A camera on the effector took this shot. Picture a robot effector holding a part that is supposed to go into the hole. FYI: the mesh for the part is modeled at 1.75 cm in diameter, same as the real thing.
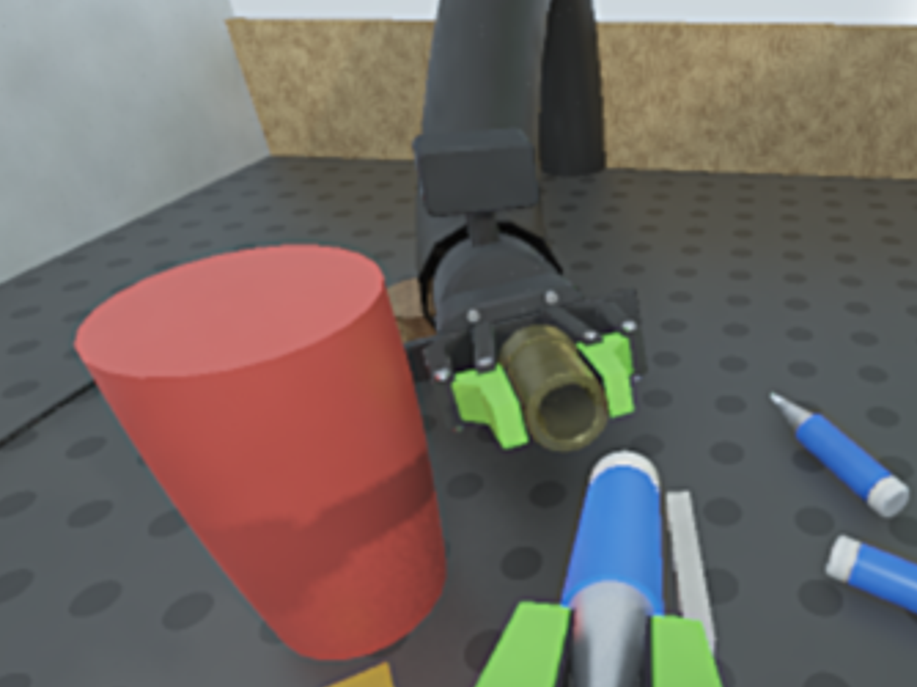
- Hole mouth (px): [569, 413]
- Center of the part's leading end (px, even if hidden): [624, 483]
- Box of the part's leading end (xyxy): [595, 455, 654, 510]
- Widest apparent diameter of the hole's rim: 61 px
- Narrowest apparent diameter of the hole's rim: 54 px
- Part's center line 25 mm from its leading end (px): [620, 525]
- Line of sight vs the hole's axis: 28°
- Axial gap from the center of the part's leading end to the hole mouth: 46.0 mm
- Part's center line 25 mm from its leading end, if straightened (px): [660, 537]
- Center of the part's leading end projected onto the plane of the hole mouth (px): [578, 412]
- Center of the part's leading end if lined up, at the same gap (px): [612, 484]
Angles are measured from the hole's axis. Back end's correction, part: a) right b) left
a
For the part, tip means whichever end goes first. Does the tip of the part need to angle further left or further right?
Further left
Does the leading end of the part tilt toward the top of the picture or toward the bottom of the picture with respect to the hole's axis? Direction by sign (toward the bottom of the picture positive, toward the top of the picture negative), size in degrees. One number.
10
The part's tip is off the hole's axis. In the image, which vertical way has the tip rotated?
Down
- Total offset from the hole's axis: 3.3 mm
